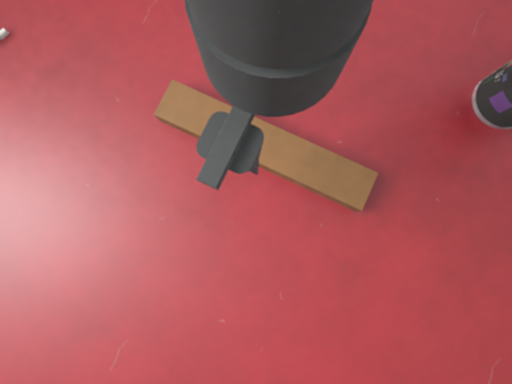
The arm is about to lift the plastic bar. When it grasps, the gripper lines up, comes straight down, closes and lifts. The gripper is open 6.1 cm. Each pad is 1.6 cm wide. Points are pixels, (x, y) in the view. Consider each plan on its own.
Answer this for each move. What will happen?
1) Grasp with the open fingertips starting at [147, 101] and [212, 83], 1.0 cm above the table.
It slips out as the fingers close.
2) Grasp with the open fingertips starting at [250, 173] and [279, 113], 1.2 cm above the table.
It's held firmly, and lifts cleanly.
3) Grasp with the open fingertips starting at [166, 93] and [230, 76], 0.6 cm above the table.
A finger hits the plastic bar on the way in.
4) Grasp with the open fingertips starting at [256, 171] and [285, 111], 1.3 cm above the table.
It's held firmly, and lifts cleanly.
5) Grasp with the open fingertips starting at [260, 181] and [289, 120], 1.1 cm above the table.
It's held firmly, and lifts cleanly.
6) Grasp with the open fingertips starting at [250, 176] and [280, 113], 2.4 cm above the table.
The fingers miss it, and close on air.
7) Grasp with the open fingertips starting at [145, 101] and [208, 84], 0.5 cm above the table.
It slips out as the fingers close.
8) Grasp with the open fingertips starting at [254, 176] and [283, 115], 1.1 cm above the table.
It's held firmly, and lifts cleanly.
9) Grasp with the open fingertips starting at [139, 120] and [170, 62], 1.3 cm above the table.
The fingers miss it, and close on air.
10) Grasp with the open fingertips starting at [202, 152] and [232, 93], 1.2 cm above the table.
It's held firmly, and lifts cleanly.
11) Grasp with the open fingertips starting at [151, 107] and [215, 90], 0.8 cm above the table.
It slips out as the fingers close.
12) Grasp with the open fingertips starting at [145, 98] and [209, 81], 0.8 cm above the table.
It slips out as the fingers close.
